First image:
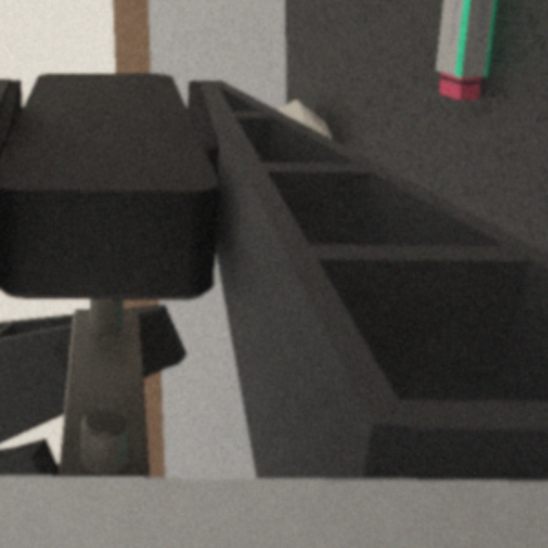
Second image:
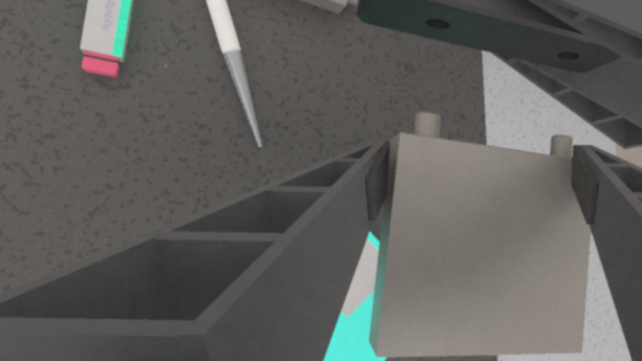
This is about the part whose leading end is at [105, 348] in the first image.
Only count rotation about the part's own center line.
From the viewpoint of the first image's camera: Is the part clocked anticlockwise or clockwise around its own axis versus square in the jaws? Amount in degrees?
21° anticlockwise
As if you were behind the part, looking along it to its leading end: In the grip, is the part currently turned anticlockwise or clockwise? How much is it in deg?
21° clockwise
